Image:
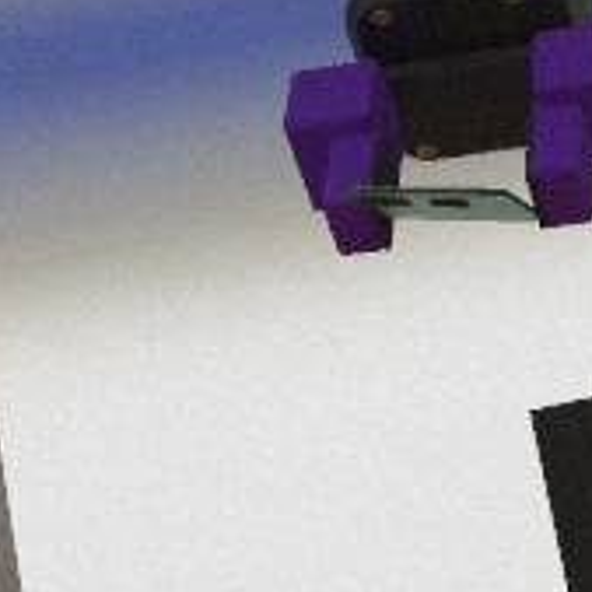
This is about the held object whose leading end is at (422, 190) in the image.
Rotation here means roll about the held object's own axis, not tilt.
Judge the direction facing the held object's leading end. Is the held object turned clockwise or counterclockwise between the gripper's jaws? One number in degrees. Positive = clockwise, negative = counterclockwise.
9.0
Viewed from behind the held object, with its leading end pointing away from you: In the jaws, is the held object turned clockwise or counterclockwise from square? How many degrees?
9.0° counterclockwise
